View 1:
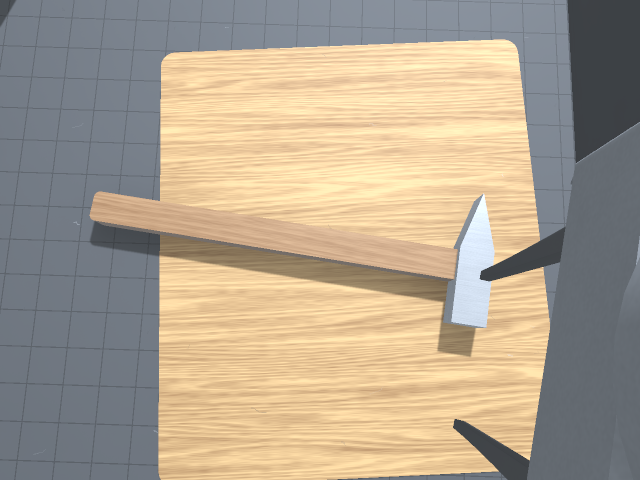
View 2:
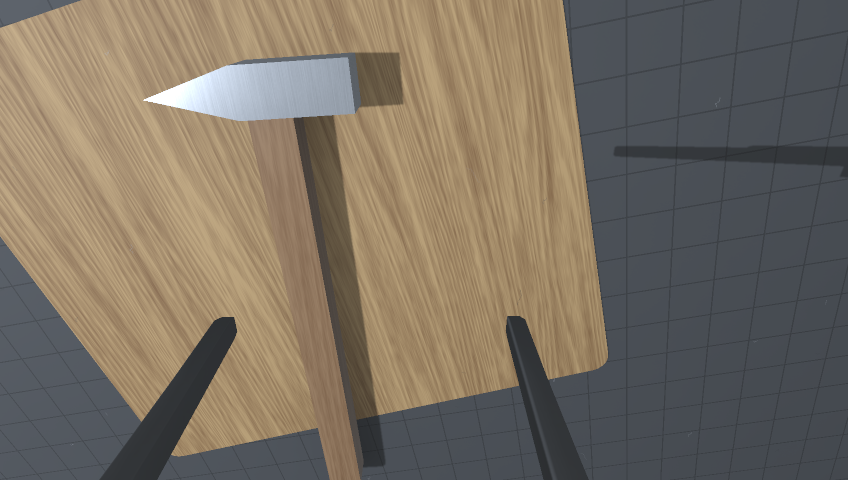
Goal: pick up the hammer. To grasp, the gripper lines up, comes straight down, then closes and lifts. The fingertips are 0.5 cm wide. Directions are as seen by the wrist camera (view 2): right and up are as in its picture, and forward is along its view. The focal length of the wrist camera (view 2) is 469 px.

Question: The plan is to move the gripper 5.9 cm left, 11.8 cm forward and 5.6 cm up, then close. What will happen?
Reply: It's held firmly, and lifts cleanly.

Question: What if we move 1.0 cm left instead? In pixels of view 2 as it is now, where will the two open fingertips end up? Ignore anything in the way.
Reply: (186, 324) and (456, 323)

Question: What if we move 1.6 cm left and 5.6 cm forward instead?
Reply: (257, 293) and (426, 292)

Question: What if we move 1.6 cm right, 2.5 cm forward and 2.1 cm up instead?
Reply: (339, 222) and (552, 221)

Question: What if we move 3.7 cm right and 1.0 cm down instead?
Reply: (421, 373) and (691, 372)

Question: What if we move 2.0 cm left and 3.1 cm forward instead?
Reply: (207, 303) and (410, 302)
